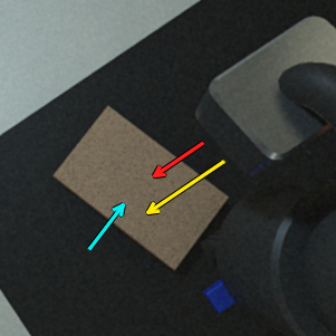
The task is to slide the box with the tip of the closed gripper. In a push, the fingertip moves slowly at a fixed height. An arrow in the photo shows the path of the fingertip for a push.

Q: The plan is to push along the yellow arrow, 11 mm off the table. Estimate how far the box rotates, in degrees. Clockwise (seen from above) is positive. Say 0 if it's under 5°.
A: 35
